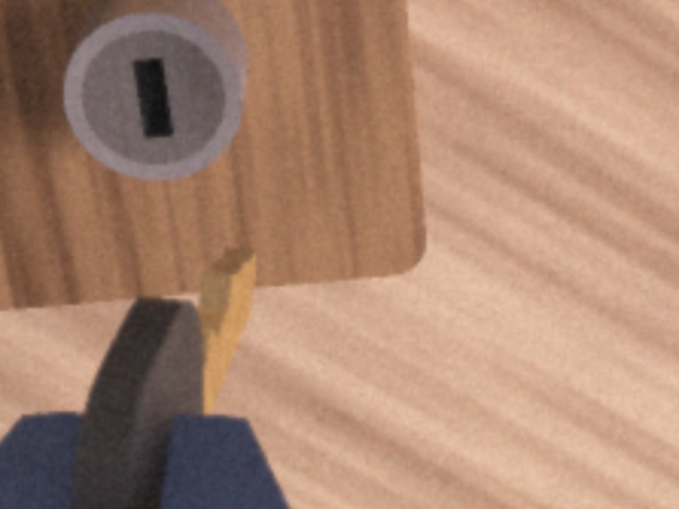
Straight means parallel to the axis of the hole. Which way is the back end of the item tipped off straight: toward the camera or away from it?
The back end is tipped away from the camera.
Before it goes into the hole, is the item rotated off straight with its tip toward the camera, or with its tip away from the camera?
It's rotated with its tip toward the camera.
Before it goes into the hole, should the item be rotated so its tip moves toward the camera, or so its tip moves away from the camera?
It should be rotated so its tip moves away from the camera.
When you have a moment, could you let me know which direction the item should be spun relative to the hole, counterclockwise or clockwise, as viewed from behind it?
Counterclockwise
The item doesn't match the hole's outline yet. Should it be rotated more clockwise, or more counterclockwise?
It should be rotated more counterclockwise.
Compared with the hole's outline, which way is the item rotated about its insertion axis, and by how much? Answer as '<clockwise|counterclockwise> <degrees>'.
clockwise 6.7
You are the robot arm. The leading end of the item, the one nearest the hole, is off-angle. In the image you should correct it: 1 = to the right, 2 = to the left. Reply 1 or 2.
2
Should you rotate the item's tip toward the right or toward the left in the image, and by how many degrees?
Toward the left, 8.2°
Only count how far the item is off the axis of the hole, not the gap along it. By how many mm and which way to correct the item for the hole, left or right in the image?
10.5 mm left
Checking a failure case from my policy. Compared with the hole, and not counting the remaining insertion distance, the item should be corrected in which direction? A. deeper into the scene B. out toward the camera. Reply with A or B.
B
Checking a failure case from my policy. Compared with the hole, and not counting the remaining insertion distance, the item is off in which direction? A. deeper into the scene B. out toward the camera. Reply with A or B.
A
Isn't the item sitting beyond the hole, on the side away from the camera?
Yes
